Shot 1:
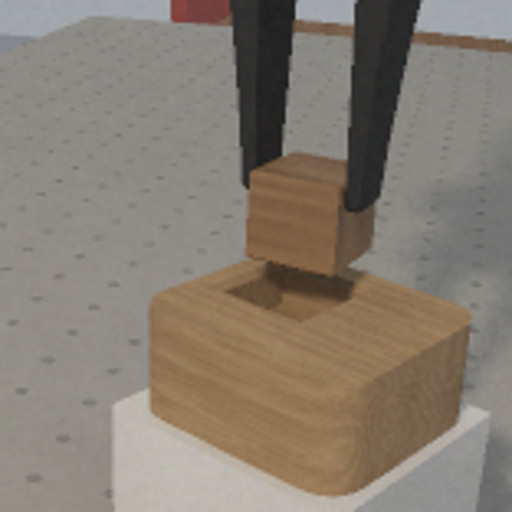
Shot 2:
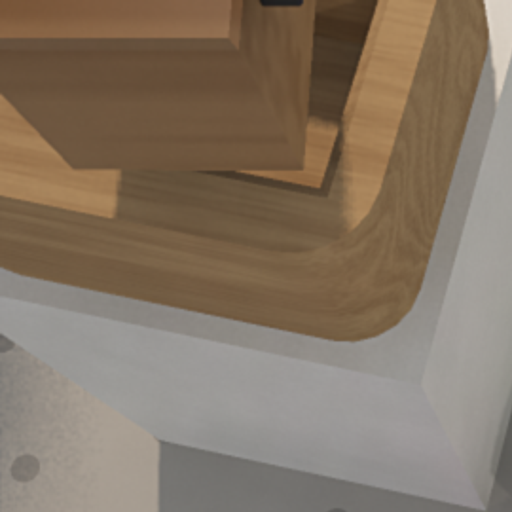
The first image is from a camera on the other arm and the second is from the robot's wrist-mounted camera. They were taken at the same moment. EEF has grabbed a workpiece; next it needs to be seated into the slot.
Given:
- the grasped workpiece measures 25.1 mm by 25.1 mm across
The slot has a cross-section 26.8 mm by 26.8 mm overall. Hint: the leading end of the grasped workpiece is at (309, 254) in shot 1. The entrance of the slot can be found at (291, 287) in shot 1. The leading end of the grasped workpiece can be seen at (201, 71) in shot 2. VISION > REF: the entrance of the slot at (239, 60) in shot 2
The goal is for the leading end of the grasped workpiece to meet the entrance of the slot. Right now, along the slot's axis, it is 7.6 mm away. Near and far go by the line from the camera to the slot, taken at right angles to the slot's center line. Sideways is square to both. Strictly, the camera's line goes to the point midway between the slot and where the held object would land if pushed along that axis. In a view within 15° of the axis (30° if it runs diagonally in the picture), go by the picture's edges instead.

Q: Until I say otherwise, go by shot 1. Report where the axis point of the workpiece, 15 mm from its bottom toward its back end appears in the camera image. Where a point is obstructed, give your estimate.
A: (313, 200)
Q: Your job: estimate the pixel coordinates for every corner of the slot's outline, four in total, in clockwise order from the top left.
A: (219, 286), (285, 260), (363, 288), (299, 317)
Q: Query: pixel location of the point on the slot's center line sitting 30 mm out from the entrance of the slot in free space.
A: (298, 179)
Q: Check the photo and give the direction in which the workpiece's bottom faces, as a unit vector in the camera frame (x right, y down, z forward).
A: [-0.07, 0.96, 0.27]
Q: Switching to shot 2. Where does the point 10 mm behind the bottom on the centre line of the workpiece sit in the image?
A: (167, 16)
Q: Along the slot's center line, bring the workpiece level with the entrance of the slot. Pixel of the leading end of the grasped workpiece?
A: (223, 109)
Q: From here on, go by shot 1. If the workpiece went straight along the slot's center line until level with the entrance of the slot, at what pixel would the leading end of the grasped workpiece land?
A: (307, 280)
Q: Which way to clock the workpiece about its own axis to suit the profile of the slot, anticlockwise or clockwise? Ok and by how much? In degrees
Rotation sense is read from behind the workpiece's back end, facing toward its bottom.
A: 12° clockwise
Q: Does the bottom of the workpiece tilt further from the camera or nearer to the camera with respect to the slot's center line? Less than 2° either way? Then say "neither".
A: neither
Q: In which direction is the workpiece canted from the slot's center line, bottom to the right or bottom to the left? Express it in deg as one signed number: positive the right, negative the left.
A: 0
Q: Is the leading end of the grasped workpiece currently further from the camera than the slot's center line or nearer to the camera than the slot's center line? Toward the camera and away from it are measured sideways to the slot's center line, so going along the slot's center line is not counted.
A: Further
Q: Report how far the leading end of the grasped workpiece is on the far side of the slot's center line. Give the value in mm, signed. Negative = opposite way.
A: 5.4
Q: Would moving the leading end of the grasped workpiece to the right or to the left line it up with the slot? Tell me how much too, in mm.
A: 4.1 mm left
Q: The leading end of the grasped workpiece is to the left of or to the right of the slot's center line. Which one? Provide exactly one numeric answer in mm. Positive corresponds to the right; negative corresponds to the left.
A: 4.1
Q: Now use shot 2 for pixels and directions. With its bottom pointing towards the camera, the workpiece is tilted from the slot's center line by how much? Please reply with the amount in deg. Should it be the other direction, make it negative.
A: -1
